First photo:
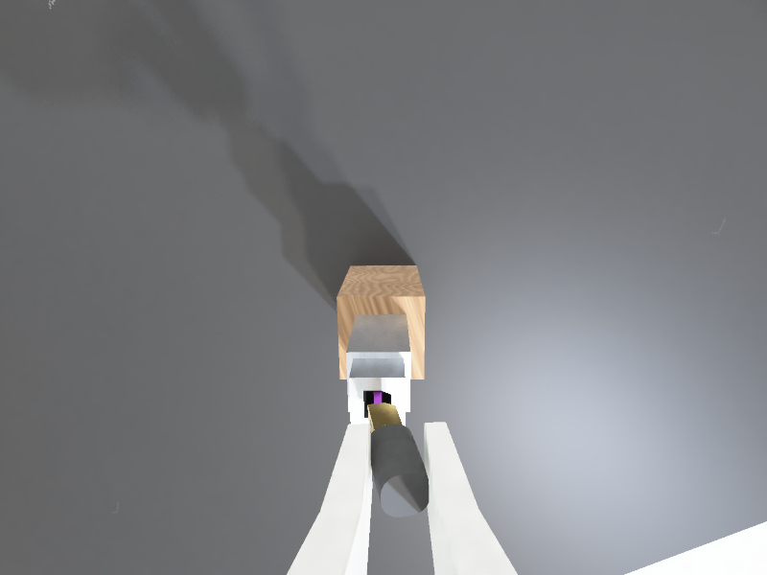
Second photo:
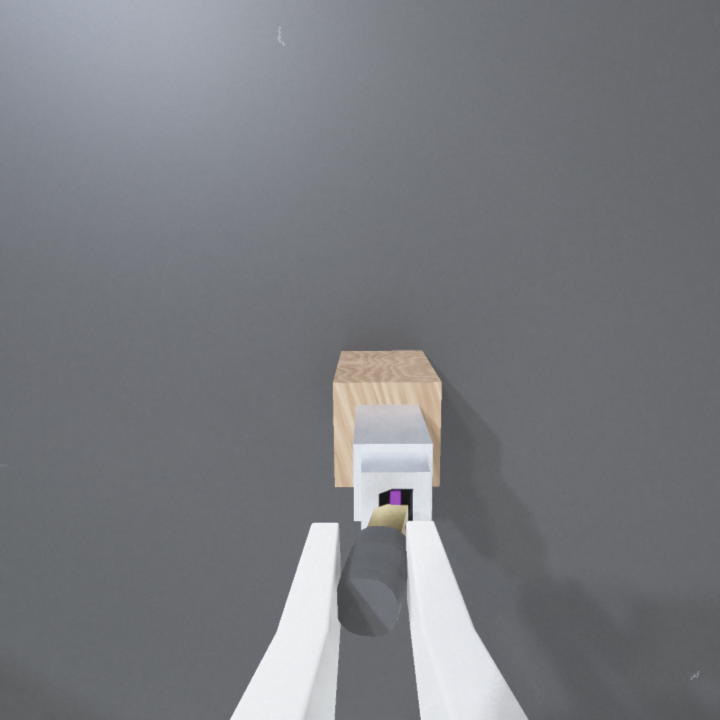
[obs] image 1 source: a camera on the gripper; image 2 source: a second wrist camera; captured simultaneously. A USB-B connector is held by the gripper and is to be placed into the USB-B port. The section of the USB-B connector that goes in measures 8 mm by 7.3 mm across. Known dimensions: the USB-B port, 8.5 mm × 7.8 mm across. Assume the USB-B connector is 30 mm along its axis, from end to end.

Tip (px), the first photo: (381, 416)
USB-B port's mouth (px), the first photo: (377, 404)
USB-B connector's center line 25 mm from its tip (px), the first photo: (401, 479)
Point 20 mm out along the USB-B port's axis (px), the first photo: (375, 447)
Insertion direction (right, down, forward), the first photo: [0.01, -0.26, 0.97]
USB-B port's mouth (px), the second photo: (395, 506)
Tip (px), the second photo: (391, 521)
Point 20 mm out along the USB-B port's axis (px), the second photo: (401, 553)
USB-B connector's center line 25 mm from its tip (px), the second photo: (371, 590)
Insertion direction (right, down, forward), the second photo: [0.01, -0.18, 0.98]
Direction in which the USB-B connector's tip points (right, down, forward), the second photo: [0.19, -0.17, 0.97]
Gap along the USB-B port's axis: 6.8 mm
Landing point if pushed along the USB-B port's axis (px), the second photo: (389, 507)
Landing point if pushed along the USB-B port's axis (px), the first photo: (382, 403)
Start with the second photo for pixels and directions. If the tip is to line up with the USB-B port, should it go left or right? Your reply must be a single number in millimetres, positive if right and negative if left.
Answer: 1.4
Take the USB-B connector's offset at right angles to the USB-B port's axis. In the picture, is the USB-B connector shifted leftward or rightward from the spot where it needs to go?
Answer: It's shifted leftward.
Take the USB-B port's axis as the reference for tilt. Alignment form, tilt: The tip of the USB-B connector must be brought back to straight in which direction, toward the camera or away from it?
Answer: The tip must be brought back 2° toward the camera.
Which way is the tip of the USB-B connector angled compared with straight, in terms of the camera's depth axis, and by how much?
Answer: Away from the camera, 2°
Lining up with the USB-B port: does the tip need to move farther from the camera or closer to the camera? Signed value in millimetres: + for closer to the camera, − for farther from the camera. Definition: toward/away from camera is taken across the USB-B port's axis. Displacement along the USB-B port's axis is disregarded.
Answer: 0.2
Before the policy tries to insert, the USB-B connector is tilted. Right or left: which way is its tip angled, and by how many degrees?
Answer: Right, 10 degrees
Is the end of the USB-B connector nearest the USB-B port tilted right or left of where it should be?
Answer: right
